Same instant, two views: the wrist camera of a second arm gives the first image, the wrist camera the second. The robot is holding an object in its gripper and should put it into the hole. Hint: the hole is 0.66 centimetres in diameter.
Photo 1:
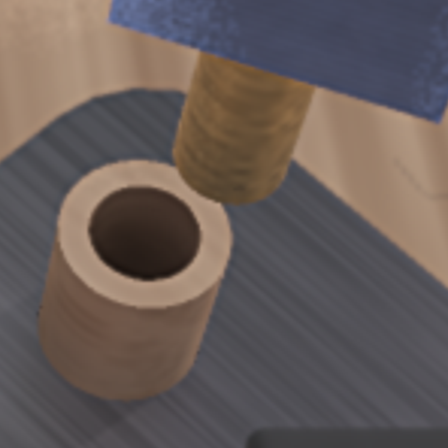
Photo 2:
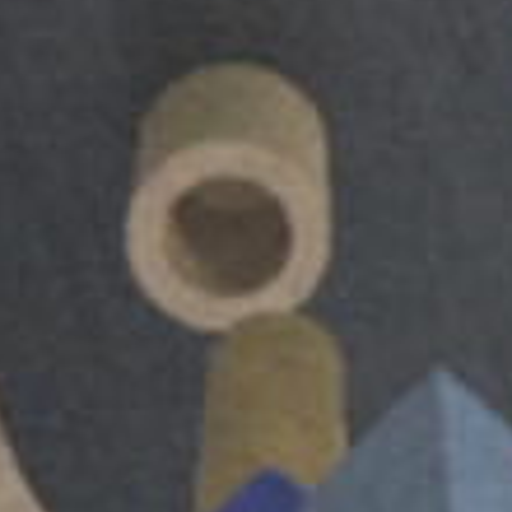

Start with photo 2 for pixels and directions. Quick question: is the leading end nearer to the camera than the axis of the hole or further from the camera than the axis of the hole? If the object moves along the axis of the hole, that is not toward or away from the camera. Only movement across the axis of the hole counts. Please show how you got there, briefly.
Photo 2: leading end at (275, 372), hole at (228, 237)
Photo 1: leading end at (230, 155), hole at (144, 232)
Let g be the gap along the axis, d the offset away from photo 2's camera, and s the offset to the right in photo 2
s ≈ 2.5 mm
In photo 2 it looks 6.1 mm out along the axis: 0.4 g + 0.92 d - 0.02 s = 6.1
In photo 1 it looks 5.2 mm out along the axis: 0.55 g - 0.66 d + 0.51 s = 5.2
Solving: g = 10.0 mm, d = 2.4 mm
Answer: Further

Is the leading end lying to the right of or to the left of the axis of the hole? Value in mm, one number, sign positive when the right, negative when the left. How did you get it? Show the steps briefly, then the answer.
Leading end at (275, 372), hole at (228, 237)
Gap along the axis ≈ 10.0 mm
Pushed straight in, it lands at (276, 282)
Its miss has a component of 49.2 px to the right
Scale that way ≈ 19.75 px/mm
Offset = 49.2 / 19.75 = 2.5 mm
Answer: 2.5
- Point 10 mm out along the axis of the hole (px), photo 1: (170, 135)
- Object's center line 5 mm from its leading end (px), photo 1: (246, 104)
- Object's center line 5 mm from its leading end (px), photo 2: (273, 425)
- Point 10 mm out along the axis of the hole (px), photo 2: (223, 323)
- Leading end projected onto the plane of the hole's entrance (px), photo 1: (200, 252)
